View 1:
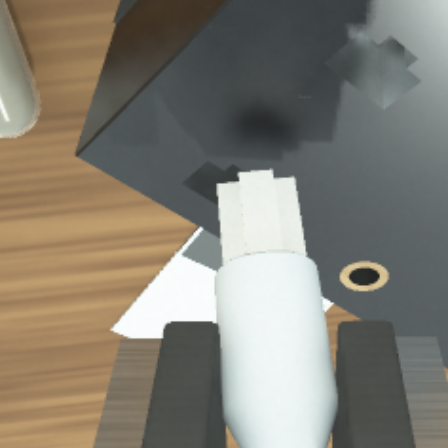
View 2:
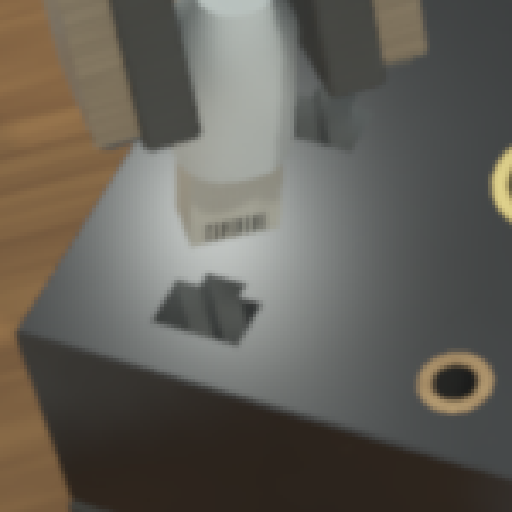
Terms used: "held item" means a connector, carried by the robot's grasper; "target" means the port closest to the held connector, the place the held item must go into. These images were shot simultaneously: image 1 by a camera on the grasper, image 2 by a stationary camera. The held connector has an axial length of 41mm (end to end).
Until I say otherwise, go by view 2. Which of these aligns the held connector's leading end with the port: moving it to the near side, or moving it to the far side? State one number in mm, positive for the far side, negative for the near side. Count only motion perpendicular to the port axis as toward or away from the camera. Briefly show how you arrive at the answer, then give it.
View 2: tip at (227, 218), port at (206, 312)
View 1: tip at (256, 192), port at (223, 190)
Let g be the gap along the axis, d the offset away from view 2's camera, and s the offset to the right in view 2
s ≈ 5.3 mm
In view 2 it looks 10.7 mm out along the axis: 0.65 g + 0.76 d - 0.01 s = 10.7
In view 1 it looks -0.3 mm out along the axis: 0.73 g - 0.68 d - 0.03 s = -0.3
Solving: g = 7.2 mm, d = 8.0 mm
Answer: -8.0

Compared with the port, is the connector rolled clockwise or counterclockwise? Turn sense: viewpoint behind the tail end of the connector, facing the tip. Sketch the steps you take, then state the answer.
Across its tip, its midline runs from (183, 228) to (272, 208)
Matched to the port, that would run from (186, 202) to (269, 234)
So it's rolled about 42° counterclockwise
Answer: counterclockwise

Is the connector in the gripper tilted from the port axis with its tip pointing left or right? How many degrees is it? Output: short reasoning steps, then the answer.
Tip at (227, 218)
30 mm back along its center line: (232, 55)
If it were straight, that would be at (188, 46)
The difference has a component of 40.4 px right
At about 8.68 px/mm, that's 40.4 / 8.68 = 4.7 mm
Its tail end leans asin(4.7 / 30) = 9° that way, so its tip points left
Answer: 9 deg left

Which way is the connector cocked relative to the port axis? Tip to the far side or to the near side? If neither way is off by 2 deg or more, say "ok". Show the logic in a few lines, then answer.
If it were straight, the connector would be seen about 42° from end-on
It's seen about 38° from end-on
Its tail end leans 42 - 38 = 4° to the near side, so its tip points to the far side
Answer: far side
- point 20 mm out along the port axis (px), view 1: (212, 287)
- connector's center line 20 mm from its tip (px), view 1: (269, 306)
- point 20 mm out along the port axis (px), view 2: (180, 206)
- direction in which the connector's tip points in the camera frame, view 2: [0.00, 0.51, 0.86]
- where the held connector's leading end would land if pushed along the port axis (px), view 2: (236, 256)
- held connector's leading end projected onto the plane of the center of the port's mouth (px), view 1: (258, 159)
